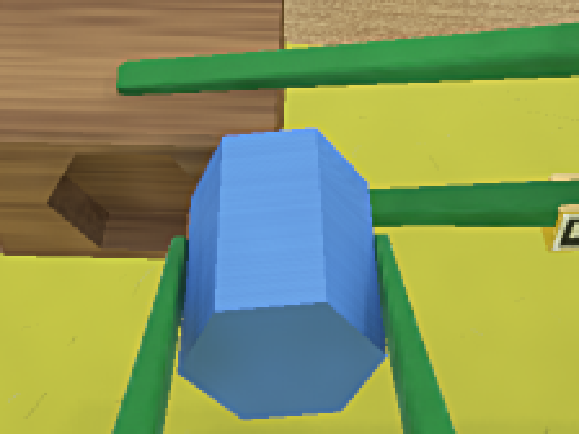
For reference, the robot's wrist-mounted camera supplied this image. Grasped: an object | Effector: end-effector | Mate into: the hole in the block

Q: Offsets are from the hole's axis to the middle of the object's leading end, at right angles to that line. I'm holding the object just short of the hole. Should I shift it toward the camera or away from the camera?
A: I should shift it away from the camera.
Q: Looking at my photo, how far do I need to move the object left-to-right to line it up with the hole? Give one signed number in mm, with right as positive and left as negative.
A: -31.3 mm
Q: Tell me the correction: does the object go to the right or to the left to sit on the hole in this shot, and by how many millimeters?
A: To the left, 31.3 millimeters
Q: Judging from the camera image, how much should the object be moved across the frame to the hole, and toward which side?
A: 31.3 mm toward the left
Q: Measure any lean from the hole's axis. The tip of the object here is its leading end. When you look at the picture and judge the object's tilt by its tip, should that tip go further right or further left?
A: The tip should go further right.
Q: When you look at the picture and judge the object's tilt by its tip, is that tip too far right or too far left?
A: The tip is too far left.
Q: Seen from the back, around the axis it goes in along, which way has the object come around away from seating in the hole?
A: Counterclockwise
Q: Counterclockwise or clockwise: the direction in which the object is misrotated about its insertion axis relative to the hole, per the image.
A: counterclockwise
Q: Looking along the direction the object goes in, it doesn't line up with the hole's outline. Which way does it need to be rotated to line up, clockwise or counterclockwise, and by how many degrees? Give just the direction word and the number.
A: clockwise 6
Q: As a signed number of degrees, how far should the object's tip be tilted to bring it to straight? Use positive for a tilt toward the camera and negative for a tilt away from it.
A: +7°
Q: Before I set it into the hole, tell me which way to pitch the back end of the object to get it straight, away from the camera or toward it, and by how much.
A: Away from the camera by 7°
